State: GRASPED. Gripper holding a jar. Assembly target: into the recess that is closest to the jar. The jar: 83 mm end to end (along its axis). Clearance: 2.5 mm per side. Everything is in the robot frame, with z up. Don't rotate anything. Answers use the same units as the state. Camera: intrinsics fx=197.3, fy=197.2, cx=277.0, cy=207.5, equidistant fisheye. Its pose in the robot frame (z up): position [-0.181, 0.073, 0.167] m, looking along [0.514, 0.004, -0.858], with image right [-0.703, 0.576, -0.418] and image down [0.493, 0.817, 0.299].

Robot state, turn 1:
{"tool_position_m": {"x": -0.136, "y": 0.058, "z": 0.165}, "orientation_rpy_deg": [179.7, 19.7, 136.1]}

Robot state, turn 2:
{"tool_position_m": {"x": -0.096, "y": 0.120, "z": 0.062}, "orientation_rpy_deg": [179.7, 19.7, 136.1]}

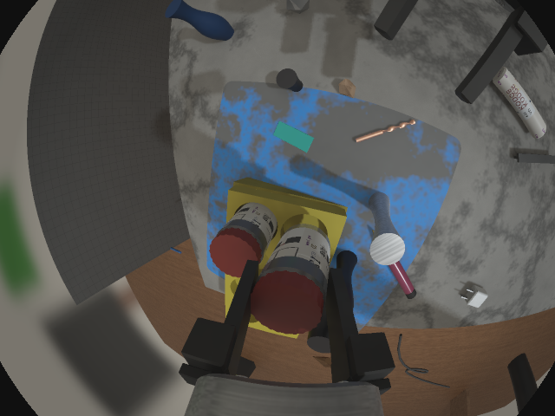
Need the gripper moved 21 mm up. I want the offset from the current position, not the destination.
{"x": 0.000, "y": 0.000, "z": 0.021}
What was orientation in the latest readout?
[179.7, 19.7, 136.1]
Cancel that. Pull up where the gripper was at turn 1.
{"x": -0.136, "y": 0.058, "z": 0.165}
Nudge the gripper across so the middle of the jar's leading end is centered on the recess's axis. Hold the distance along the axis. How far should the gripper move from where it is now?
{"x": 0.006, "y": 0.003, "z": 0.001}
